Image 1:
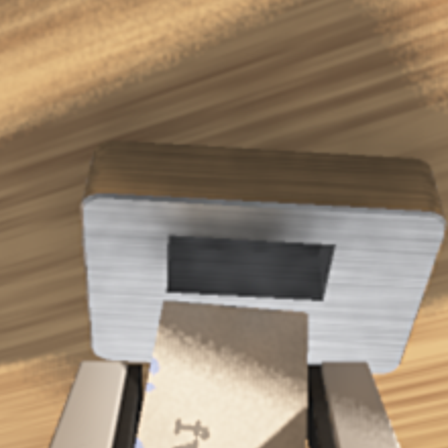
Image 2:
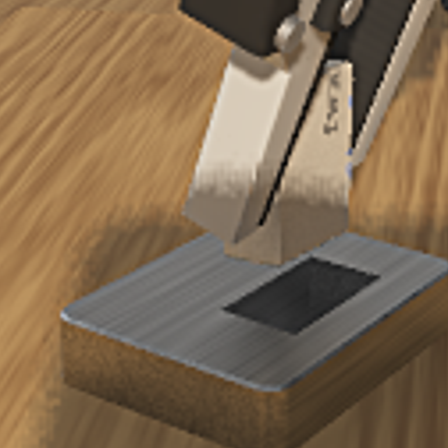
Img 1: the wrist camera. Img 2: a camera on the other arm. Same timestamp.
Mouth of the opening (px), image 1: [248, 269]
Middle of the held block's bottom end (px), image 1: [235, 322]
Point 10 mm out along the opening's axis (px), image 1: [248, 324]
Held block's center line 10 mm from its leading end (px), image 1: [229, 384]
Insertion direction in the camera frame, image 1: [0.02, -0.59, 0.81]
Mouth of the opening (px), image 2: [303, 293]
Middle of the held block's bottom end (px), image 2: [287, 245]
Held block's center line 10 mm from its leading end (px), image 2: [288, 185]
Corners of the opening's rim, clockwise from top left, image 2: [220, 310], [310, 256], [382, 277], [295, 334]
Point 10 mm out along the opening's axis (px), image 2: [305, 236]
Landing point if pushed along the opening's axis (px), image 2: [286, 282]
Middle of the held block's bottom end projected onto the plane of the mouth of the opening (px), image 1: [235, 286]
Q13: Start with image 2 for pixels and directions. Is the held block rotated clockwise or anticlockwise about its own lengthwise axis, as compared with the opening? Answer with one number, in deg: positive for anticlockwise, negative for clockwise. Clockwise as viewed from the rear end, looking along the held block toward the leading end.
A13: 3
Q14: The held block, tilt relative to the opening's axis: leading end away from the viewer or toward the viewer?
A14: Toward
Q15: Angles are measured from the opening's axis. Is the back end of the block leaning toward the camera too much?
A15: No
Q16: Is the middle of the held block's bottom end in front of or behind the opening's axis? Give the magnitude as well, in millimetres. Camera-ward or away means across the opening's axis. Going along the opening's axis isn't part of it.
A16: Behind, 3.8 mm
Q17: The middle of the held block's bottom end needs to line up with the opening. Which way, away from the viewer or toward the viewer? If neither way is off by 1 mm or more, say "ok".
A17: Toward
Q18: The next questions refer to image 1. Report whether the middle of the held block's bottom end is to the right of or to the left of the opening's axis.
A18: Left
